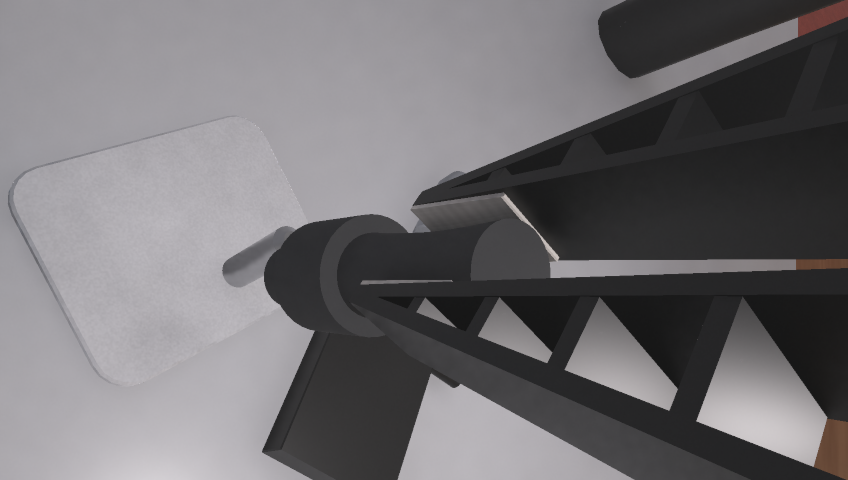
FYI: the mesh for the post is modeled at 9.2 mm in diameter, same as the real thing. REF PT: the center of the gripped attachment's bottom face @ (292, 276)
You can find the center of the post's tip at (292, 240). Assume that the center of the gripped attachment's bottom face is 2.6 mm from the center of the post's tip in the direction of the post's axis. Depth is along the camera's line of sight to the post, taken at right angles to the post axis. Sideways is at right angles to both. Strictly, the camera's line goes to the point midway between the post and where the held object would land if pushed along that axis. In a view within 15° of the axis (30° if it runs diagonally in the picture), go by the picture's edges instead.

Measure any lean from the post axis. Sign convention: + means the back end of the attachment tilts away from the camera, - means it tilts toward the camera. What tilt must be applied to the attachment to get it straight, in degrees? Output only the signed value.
+10
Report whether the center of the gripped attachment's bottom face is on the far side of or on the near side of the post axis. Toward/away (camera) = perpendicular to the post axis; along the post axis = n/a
Near side
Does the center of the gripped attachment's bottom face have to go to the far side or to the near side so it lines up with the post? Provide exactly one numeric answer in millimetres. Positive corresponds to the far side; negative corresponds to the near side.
7.1
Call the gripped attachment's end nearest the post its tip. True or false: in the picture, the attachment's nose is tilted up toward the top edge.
True
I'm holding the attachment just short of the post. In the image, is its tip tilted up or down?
Up
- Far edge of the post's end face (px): (300, 237)
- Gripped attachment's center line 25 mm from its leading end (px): (343, 275)
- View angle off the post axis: 35°
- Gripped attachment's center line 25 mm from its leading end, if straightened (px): (349, 248)
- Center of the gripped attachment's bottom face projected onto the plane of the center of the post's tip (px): (287, 279)
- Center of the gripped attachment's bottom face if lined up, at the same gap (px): (298, 237)
